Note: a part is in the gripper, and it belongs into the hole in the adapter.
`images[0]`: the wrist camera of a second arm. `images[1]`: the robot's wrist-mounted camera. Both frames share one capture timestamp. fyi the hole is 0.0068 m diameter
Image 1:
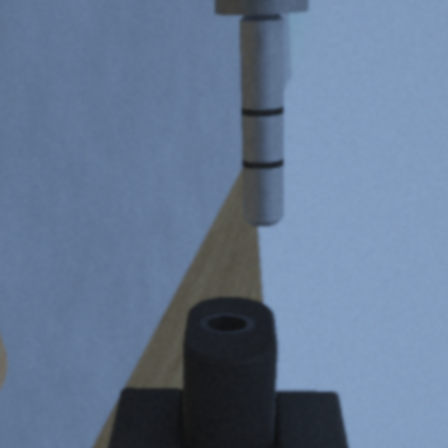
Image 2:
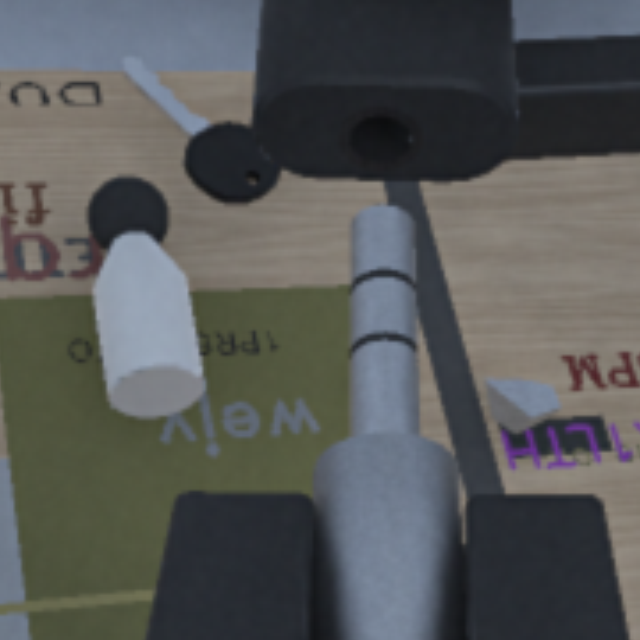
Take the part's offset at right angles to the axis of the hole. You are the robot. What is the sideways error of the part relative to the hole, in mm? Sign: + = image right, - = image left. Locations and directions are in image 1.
+5.5 mm

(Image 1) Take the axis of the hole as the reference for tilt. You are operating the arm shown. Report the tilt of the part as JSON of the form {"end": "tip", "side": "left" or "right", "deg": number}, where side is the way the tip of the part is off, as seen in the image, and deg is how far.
{"end": "tip", "side": "right", "deg": 3}

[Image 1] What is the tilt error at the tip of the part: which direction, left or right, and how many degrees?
Right, 3°

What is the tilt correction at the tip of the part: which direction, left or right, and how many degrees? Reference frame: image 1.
Left, 3°
